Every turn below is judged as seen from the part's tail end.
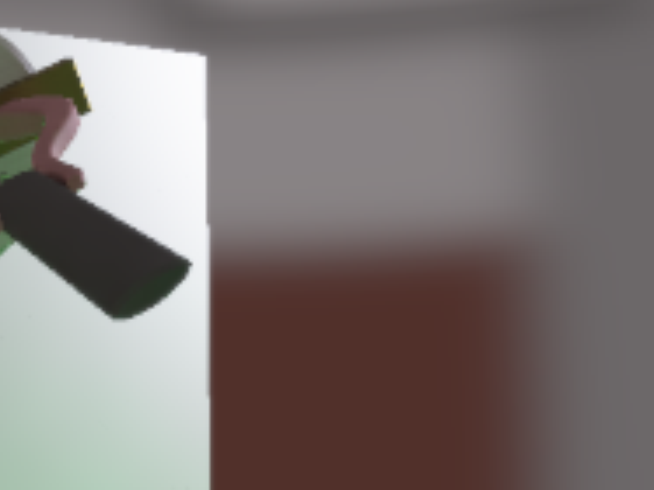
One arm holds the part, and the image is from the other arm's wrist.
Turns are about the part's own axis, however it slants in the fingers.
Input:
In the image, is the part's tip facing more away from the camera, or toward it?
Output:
Toward
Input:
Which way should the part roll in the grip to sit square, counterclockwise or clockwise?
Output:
Counterclockwise
